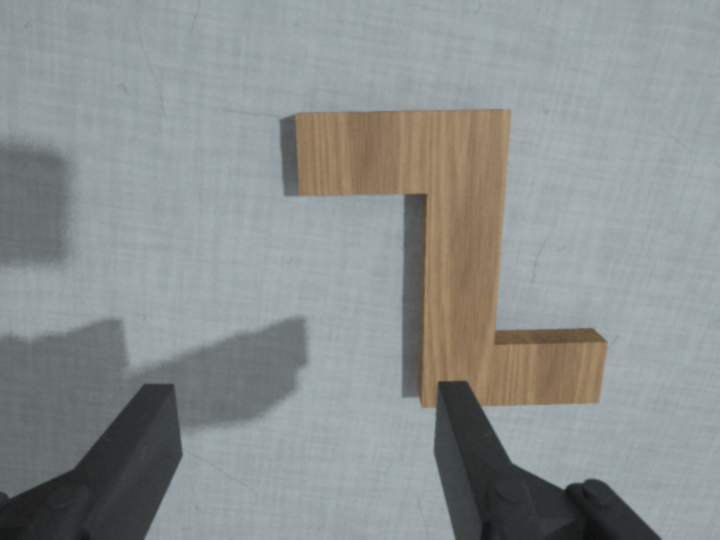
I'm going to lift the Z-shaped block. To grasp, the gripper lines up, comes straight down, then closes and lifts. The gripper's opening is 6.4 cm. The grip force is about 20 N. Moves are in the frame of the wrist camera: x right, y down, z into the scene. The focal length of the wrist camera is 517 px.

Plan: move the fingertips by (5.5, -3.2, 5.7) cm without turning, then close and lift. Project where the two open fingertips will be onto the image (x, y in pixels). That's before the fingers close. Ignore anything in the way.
(387, 285) and (564, 284)

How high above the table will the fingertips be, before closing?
2.3 cm

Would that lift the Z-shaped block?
No.
